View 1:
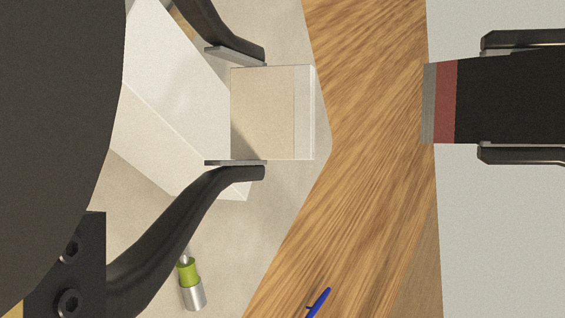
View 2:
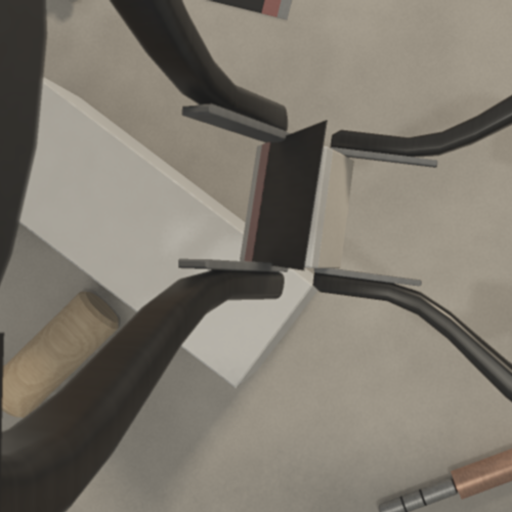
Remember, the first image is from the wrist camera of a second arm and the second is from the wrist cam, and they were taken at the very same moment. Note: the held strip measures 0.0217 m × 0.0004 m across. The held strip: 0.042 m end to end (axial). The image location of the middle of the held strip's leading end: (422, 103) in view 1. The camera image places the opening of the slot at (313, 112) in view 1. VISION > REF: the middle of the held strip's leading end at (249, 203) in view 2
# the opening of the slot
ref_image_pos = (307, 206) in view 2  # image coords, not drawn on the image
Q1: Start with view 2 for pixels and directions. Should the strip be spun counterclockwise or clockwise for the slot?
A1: Counterclockwise
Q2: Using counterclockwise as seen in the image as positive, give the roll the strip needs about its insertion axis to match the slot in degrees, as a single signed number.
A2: 1.6
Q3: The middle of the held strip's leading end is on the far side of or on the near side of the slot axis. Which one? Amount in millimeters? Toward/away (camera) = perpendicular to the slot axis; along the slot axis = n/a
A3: far side, 1.4 mm
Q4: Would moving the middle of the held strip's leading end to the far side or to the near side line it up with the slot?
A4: near side
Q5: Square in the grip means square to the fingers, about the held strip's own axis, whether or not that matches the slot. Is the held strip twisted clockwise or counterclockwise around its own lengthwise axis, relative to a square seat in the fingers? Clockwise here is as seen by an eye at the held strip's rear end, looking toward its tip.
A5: clockwise
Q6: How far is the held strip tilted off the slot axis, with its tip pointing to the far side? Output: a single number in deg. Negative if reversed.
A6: 34.2
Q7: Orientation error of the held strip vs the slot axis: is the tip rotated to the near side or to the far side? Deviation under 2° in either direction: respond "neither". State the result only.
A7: far side
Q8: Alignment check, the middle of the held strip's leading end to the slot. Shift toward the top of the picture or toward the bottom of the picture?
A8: up
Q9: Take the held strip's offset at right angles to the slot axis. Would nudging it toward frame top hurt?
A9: No
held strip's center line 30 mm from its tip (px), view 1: (536, 96)
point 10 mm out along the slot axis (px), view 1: (348, 111)
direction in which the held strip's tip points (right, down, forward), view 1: [-0.66, -0.03, 0.75]
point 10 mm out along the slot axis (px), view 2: (292, 202)
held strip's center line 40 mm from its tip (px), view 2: (312, 195)
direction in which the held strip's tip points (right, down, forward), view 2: [-0.32, -0.05, 0.95]
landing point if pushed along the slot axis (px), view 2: (299, 214)
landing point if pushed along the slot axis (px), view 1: (314, 106)
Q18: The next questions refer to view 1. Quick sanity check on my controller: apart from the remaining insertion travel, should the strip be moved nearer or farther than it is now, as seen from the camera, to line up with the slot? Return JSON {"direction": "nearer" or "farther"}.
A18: {"direction": "nearer"}
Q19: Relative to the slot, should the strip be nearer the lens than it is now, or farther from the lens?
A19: Nearer
